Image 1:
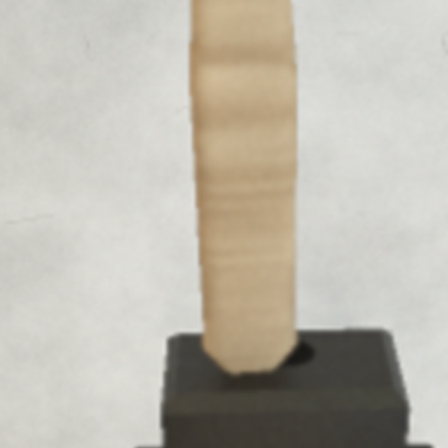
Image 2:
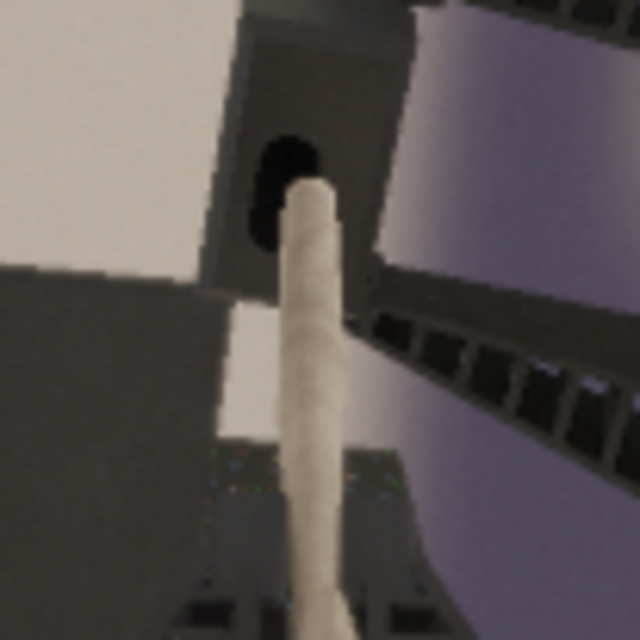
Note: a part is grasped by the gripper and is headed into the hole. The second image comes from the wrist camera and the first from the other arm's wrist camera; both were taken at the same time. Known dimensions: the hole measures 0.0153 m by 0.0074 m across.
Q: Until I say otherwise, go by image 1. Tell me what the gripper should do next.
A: Turn the part 5° clockwise, as seen from its tail end. Move the part 2.4 mm right and 3.2 mm to the far side. Then slide it straight in.
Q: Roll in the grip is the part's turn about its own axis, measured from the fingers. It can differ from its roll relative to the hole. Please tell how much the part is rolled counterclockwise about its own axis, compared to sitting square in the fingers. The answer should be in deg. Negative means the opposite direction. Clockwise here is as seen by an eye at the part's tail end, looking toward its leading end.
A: -4
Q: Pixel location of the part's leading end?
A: (250, 364)
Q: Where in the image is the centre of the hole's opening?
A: (266, 353)
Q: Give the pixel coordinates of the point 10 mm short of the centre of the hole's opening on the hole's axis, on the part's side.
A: (265, 297)
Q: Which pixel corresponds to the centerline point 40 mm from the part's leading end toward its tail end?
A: (244, 109)
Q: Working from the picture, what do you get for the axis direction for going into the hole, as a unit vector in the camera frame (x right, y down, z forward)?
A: [0.00, 0.84, 0.55]
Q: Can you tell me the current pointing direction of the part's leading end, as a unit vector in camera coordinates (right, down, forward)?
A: [0.00, 0.82, 0.57]
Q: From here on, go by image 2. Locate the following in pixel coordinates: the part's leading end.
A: (307, 219)
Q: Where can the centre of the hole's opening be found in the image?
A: (284, 195)
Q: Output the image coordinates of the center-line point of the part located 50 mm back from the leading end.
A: (311, 416)
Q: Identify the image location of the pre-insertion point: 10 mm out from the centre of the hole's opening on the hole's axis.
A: (282, 227)
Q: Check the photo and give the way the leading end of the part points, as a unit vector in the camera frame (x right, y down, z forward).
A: [-0.01, -0.42, 0.91]
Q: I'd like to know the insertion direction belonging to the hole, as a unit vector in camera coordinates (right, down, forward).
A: [0.02, -0.41, 0.91]
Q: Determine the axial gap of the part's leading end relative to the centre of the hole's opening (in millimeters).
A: 0.2 mm
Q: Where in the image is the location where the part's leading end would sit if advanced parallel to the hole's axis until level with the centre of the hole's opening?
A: (307, 218)
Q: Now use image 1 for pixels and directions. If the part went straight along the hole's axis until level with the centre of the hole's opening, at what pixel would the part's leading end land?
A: (250, 365)
